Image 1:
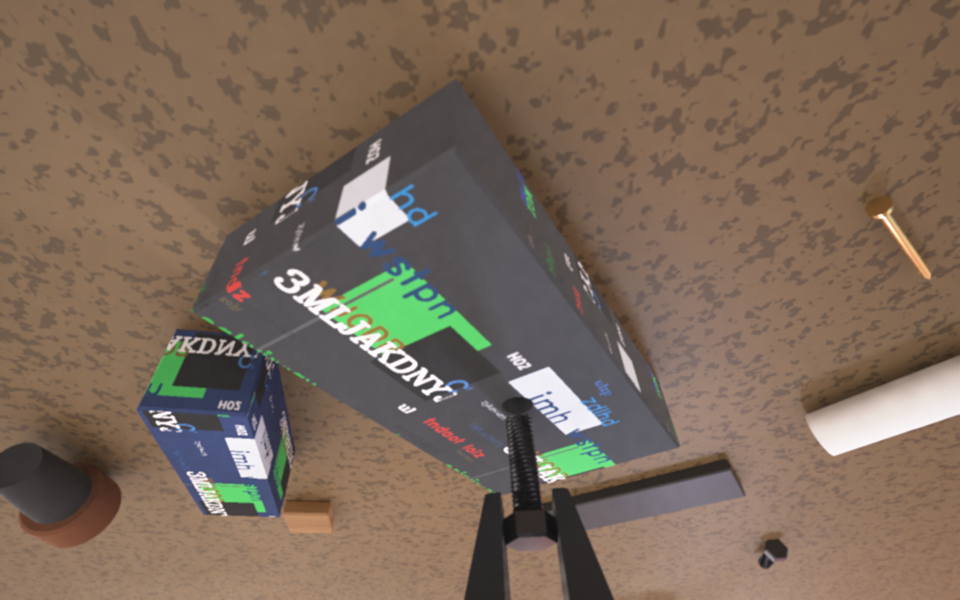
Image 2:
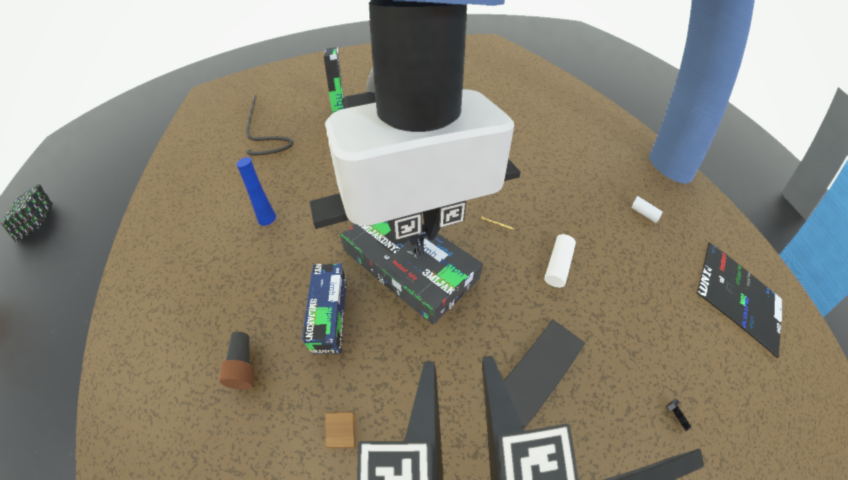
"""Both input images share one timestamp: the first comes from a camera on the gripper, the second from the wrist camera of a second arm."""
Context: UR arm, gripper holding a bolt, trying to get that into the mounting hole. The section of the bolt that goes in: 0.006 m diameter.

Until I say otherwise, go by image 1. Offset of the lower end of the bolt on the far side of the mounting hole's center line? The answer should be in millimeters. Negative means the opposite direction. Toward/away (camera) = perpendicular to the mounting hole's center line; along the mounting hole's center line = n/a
3.5
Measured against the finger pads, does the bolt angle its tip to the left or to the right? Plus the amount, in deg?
0°
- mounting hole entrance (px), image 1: (517, 405)
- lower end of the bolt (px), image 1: (518, 418)
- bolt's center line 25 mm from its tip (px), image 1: (530, 538)
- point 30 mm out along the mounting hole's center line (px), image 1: (532, 554)
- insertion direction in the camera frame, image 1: [-0.03, -0.74, 0.67]
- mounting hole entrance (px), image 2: (418, 250)
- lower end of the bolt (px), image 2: (420, 253)
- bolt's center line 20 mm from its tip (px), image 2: (419, 234)
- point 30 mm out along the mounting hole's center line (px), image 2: (418, 222)
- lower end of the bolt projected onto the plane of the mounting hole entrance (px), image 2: (420, 254)
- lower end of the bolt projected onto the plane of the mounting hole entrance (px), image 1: (518, 413)
